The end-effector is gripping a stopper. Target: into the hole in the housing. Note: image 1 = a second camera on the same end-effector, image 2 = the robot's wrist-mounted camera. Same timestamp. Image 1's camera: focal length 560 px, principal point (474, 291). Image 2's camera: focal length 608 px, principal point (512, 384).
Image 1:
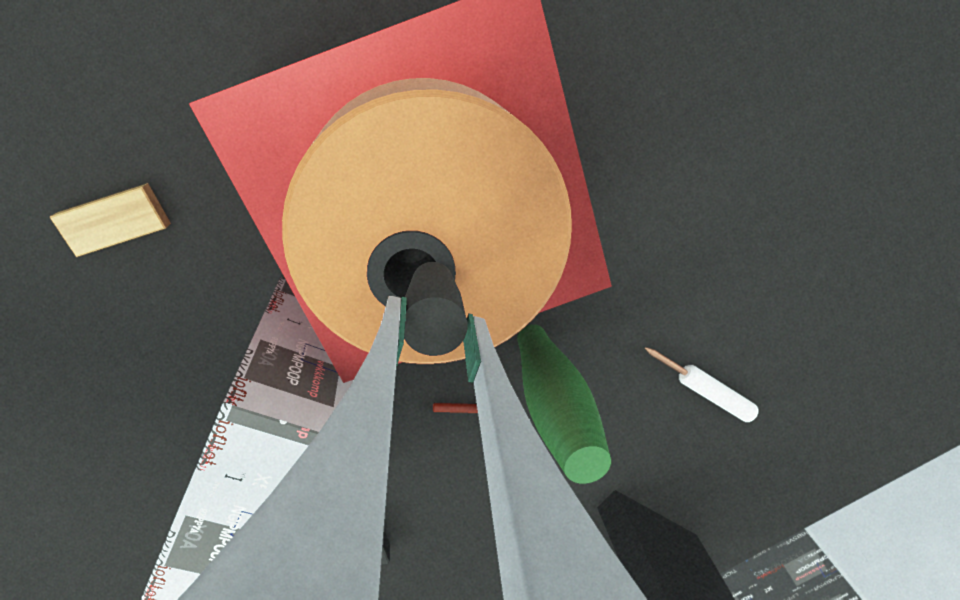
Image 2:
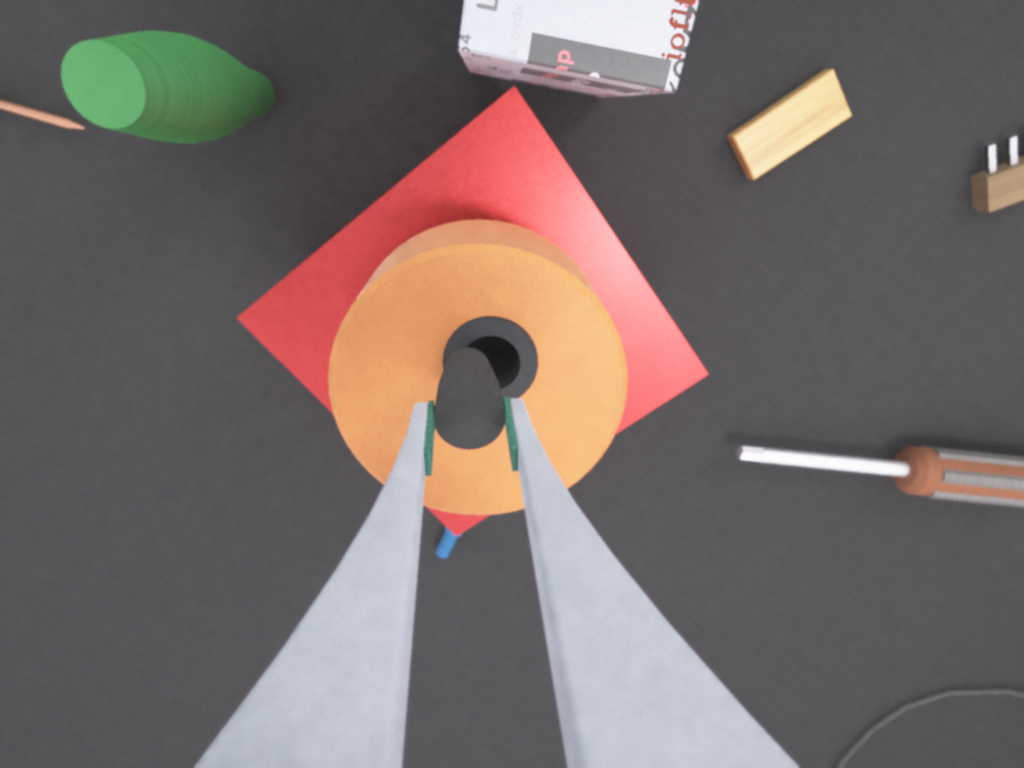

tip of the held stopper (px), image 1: (432, 280)
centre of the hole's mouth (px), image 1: (411, 274)
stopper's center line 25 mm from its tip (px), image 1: (434, 323)
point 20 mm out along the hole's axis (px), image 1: (414, 308)
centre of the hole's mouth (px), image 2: (490, 363)
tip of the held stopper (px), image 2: (467, 367)
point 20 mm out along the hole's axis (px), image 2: (490, 399)
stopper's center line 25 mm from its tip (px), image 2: (469, 414)
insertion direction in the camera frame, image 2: [-0.04, -0.42, 0.91]
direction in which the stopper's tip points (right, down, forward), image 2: [-0.08, -0.41, 0.91]
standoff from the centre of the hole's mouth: 1.4 mm
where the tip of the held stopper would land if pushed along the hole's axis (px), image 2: (467, 365)
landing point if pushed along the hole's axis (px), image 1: (432, 278)
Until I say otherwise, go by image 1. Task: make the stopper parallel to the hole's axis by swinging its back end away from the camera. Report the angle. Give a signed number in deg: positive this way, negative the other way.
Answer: 0.9
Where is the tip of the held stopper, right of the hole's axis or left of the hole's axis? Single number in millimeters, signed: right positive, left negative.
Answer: 5.4
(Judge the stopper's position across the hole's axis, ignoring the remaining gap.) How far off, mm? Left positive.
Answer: -5.4 mm
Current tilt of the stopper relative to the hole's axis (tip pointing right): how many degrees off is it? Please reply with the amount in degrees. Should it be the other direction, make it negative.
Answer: 2.5
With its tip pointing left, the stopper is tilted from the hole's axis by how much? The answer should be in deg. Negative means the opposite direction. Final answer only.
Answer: -2.5
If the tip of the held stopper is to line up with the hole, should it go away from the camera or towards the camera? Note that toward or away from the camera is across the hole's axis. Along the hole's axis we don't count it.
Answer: towards
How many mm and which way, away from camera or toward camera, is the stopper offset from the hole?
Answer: 1.7 mm away from the camera.
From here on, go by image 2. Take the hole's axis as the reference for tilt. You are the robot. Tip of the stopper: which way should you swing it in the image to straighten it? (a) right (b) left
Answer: a
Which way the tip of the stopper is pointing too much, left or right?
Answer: It points too much to the left.
